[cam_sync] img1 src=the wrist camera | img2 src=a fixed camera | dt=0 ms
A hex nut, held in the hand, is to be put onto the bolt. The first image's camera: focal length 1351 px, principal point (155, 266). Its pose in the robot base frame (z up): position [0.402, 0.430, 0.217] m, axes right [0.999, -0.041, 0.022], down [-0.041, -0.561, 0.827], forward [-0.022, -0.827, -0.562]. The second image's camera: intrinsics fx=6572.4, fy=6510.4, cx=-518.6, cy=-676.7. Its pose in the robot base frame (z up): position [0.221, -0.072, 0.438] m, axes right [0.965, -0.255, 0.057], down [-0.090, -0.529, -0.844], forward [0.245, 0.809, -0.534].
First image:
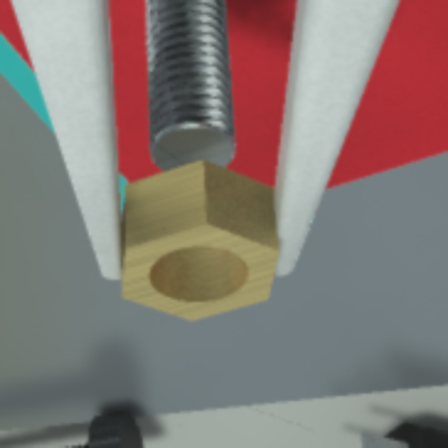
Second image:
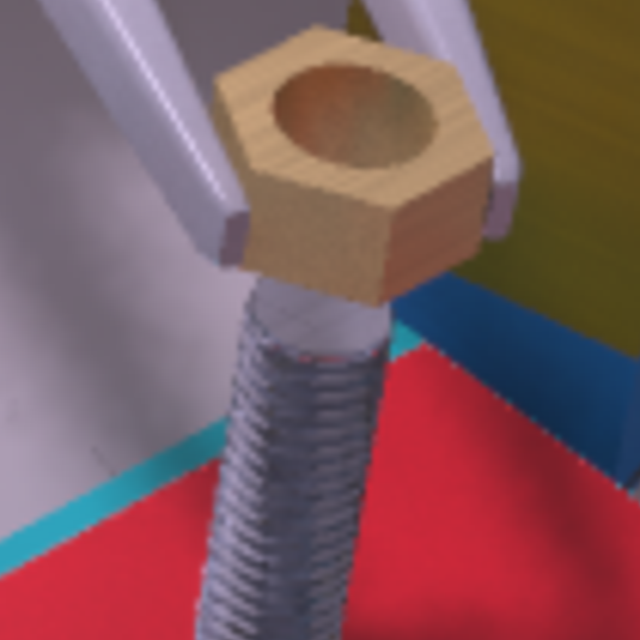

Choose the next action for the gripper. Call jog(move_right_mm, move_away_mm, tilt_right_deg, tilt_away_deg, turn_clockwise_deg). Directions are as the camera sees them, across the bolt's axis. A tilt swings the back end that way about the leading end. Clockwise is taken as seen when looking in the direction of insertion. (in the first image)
jog(0.0, -0.1, 0, 0, 0)
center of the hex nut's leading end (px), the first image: (195, 210)
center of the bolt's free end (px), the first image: (192, 153)
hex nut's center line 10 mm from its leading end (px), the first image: (198, 273)
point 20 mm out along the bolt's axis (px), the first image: (198, 276)
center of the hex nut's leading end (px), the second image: (337, 217)
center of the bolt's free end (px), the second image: (321, 308)
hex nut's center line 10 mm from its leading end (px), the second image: (354, 117)
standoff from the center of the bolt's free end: 9.5 mm
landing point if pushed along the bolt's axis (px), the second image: (322, 309)
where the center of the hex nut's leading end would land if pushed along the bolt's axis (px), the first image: (193, 154)
